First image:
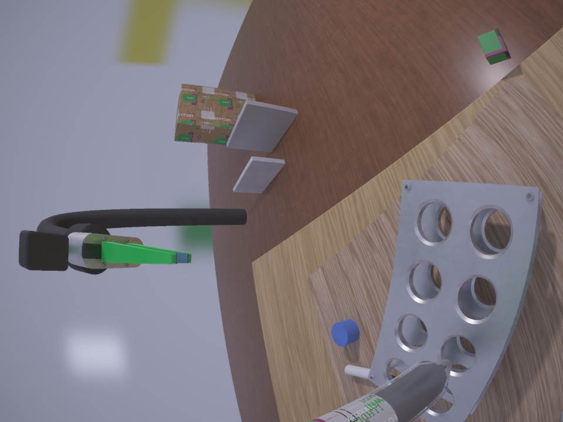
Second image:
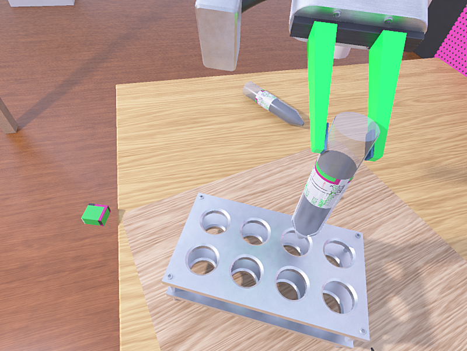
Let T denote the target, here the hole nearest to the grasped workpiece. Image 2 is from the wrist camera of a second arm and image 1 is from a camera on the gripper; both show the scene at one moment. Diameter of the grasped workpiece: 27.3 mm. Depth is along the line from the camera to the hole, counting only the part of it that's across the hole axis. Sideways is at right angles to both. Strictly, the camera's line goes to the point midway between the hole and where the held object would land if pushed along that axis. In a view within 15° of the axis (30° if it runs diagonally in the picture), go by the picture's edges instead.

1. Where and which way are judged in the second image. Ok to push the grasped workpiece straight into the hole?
Yes. It's lined up and straight, so guide it straight in.
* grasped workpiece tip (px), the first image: (447, 364)
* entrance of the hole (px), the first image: (456, 356)
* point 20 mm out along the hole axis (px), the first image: (442, 368)
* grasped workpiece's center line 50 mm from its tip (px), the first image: (401, 401)
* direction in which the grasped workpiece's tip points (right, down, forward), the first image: [0.89, 0.01, 0.46]
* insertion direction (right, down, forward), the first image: [0.89, 0.01, 0.46]
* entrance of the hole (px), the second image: (296, 241)
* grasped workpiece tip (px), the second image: (299, 235)
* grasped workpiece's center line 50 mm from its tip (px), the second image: (314, 206)
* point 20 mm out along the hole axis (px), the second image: (301, 231)
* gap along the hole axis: 12.9 mm
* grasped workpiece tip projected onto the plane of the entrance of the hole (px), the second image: (296, 242)
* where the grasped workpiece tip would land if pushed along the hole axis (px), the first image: (455, 356)
